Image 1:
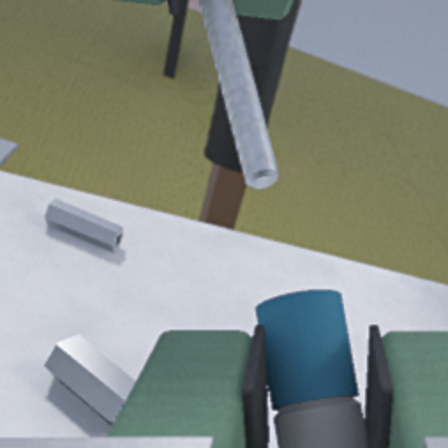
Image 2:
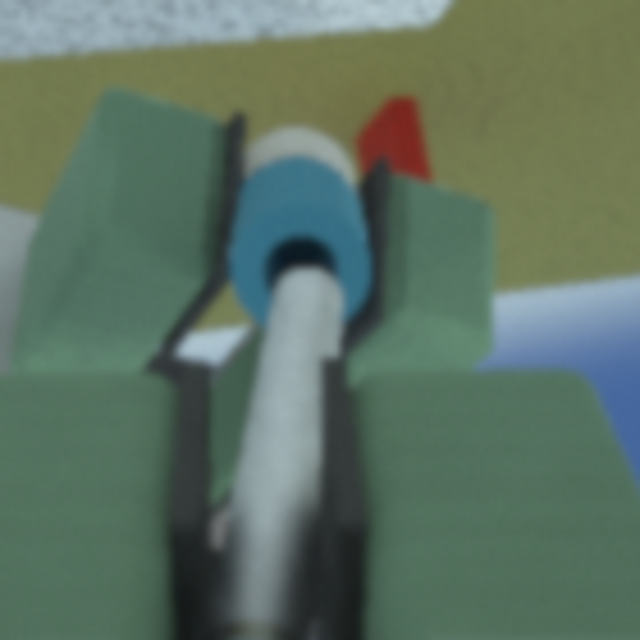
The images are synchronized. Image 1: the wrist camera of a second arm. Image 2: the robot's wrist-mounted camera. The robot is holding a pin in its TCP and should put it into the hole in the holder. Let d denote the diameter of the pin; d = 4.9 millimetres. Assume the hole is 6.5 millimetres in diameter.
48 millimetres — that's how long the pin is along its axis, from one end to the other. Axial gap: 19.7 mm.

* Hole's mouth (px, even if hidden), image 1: [298, 302]
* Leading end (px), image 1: [263, 182]
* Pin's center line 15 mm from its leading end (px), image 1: [238, 87]
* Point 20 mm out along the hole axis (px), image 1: [274, 161]
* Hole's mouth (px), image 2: [300, 271]
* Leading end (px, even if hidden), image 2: [308, 298]
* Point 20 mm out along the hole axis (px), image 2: [308, 369]
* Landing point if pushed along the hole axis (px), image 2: [300, 209]
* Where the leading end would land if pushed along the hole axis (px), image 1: [285, 313]
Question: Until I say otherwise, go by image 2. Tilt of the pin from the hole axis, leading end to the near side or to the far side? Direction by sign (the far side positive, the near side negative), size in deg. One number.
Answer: 2
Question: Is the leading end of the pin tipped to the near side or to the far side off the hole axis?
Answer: Far side
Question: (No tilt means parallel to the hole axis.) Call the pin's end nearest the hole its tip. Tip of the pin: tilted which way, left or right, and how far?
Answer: 5° to the right
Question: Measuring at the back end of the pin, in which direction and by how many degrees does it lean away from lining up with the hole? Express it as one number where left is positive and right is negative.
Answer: +5°
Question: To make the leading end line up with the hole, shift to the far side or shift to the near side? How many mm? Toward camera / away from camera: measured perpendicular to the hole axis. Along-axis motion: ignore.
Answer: Far side, 5 mm
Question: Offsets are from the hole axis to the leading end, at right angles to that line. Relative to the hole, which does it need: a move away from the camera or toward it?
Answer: away
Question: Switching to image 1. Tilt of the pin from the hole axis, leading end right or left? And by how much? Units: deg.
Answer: Right, 5°
